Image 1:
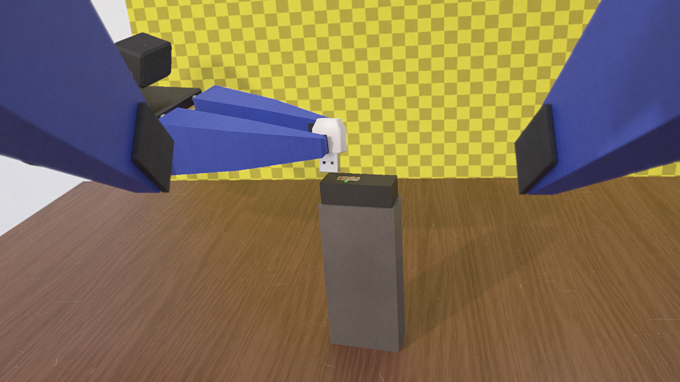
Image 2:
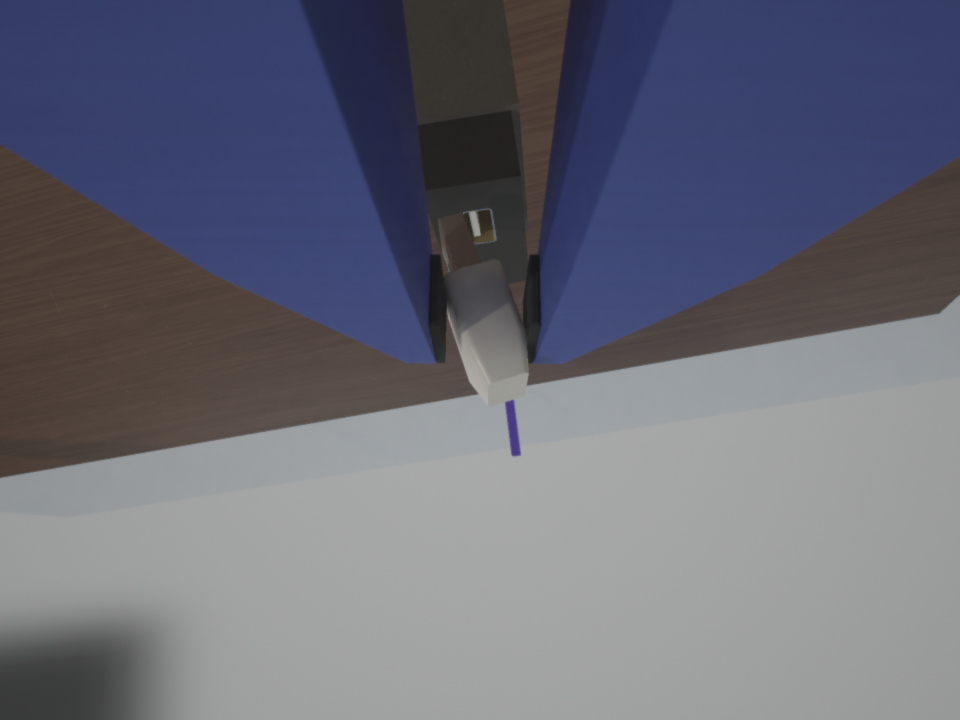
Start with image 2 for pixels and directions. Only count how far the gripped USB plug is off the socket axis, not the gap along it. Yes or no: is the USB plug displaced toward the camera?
Yes
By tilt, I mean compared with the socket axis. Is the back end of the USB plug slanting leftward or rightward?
It slants rightward.
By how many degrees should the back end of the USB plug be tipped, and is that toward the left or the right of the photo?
12°, toward the left.
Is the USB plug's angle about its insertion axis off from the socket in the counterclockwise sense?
No.
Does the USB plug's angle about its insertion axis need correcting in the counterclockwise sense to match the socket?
Yes.
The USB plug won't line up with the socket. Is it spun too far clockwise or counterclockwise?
It's spun 6° too far clockwise.
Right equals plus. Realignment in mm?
5.4 mm
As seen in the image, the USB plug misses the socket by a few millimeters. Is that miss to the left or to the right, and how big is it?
To the left, 5.4 mm
